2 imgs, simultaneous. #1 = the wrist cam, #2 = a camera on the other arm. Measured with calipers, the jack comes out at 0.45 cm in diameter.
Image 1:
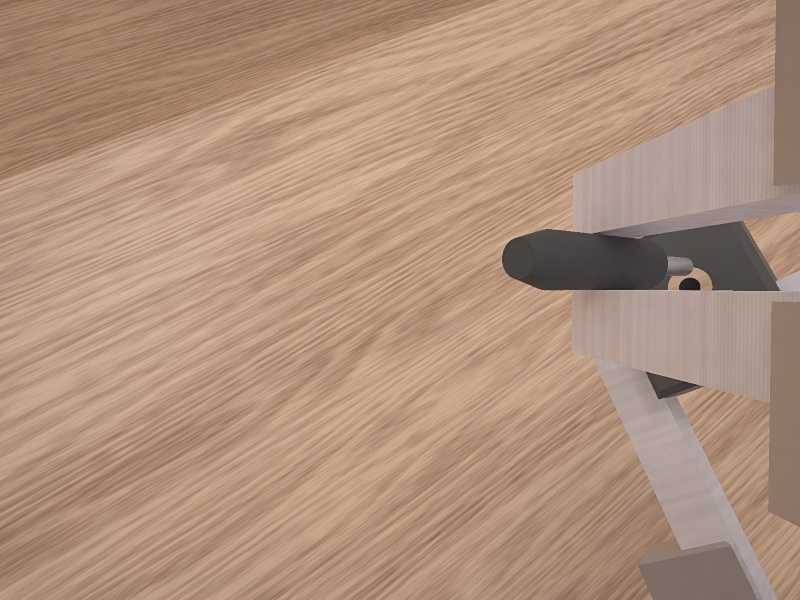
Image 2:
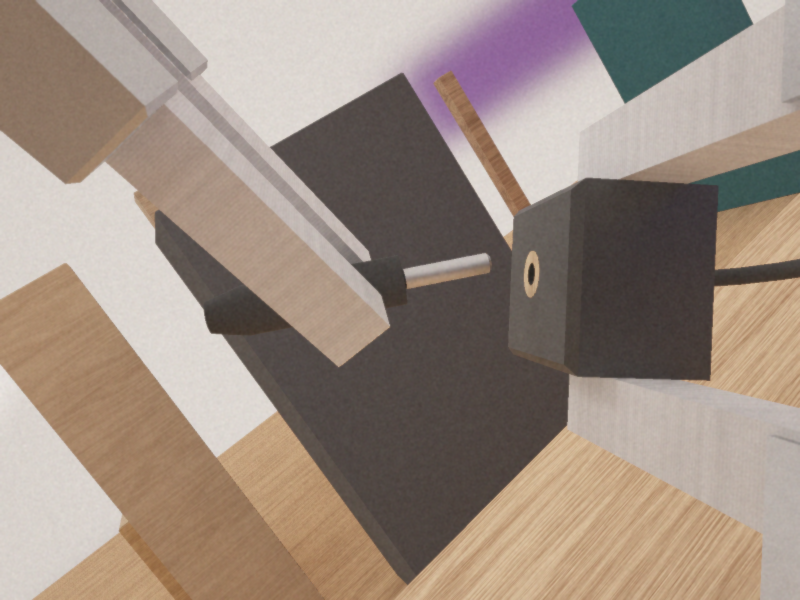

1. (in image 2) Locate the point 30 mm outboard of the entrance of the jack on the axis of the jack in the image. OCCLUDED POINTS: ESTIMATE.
[378, 267]
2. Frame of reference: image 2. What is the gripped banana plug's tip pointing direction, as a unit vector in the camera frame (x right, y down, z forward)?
[0.98, -0.20, 0.08]
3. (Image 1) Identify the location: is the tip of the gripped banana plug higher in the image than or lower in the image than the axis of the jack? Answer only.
Higher
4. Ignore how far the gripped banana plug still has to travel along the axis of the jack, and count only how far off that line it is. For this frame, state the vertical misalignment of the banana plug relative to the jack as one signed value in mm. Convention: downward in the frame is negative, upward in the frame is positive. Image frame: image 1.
+3.6 mm
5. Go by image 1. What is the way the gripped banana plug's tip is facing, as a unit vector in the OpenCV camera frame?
[0.77, -0.01, 0.63]
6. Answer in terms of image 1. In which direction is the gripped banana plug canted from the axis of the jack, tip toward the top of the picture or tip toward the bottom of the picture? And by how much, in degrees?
5° up
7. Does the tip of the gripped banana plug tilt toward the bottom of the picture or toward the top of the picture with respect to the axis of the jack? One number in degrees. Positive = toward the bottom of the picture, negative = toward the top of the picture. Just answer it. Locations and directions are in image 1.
-5
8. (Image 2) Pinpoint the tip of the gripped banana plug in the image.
[489, 262]
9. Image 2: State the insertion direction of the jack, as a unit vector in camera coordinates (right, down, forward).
[1.00, 0.04, 0.09]
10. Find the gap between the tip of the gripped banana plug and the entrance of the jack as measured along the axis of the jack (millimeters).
7.7
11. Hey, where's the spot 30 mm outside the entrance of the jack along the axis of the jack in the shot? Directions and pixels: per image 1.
[653, 271]
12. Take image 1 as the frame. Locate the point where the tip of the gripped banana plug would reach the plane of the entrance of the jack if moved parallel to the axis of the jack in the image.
[692, 271]
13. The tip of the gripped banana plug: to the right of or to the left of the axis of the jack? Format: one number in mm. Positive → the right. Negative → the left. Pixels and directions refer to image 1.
0.8
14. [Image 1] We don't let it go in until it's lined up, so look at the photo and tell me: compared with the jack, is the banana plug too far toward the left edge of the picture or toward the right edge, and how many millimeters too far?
Toward the right edge, 0.8 mm
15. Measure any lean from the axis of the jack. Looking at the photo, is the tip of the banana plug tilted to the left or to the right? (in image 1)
To the right.
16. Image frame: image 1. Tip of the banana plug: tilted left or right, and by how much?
Right by 13°
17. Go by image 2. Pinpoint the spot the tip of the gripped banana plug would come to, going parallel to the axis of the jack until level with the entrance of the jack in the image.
[527, 264]
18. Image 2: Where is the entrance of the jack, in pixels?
[531, 274]
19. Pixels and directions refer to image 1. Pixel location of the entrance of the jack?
[689, 287]
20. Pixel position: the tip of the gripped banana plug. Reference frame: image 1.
[685, 266]
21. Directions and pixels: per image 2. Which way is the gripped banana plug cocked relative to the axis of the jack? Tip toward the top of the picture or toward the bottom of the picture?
Up
